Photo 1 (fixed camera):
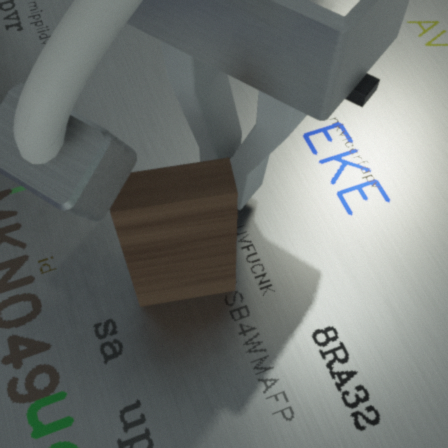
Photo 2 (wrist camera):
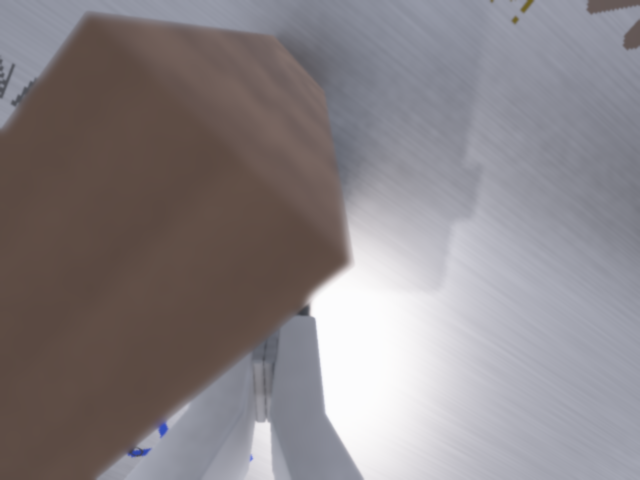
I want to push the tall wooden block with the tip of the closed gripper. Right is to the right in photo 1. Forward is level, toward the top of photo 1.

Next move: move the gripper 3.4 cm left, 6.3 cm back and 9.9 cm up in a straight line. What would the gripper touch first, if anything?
The tall wooden block
